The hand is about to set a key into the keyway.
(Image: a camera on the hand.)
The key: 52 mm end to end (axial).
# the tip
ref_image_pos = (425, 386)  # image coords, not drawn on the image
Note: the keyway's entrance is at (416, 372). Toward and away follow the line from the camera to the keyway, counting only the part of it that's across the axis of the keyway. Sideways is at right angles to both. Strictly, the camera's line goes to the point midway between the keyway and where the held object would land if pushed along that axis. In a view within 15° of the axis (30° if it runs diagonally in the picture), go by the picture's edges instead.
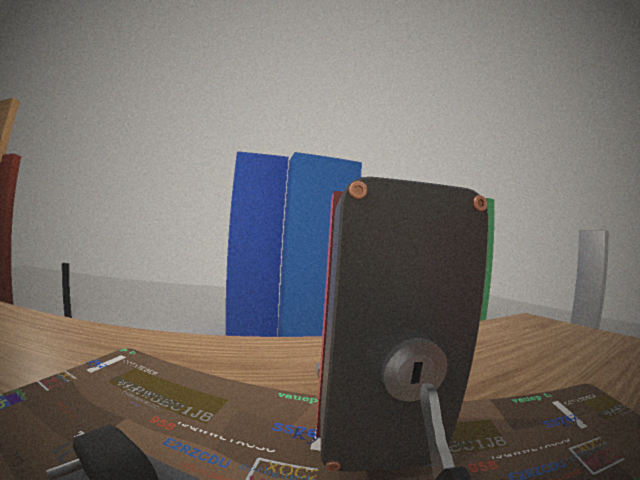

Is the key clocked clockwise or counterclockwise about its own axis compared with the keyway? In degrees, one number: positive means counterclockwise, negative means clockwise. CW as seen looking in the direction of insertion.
2

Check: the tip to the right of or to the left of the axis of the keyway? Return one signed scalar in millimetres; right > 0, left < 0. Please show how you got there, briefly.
Tip at (425, 386), keyway at (416, 372)
Gap along the axis ≈ 10.2 mm
Pushed straight in, it lands at (416, 372)
Its miss has a component of 0.5 px left
Scale that way ≈ 2.87 px/mm
Offset = 0.5 / 2.87 = 0.2 mm
Answer: -0.2

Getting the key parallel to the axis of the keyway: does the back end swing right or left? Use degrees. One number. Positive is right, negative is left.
17

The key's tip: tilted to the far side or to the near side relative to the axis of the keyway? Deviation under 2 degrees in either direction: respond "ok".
near side

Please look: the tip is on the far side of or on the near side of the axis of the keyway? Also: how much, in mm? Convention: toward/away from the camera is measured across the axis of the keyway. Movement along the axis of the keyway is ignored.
near side, 0.2 mm

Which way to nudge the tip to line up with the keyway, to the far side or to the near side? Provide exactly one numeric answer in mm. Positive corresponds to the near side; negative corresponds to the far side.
-0.2
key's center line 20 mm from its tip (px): (437, 437)
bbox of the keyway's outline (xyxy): [410, 361, 423, 383]
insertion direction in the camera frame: [0.00, 0.01, 1.00]
